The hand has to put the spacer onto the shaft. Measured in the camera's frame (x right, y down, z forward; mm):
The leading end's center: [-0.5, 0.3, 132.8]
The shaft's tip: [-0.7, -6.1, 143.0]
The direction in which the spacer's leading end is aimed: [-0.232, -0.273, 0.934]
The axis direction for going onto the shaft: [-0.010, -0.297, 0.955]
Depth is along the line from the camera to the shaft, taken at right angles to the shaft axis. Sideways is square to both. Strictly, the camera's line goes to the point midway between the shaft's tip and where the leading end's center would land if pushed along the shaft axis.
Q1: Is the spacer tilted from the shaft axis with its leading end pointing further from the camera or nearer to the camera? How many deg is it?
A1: 1° further
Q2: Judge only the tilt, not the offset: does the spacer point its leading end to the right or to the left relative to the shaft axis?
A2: Left
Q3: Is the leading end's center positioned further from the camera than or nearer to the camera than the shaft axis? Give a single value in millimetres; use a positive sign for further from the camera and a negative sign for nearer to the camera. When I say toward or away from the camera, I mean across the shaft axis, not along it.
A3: 3.0
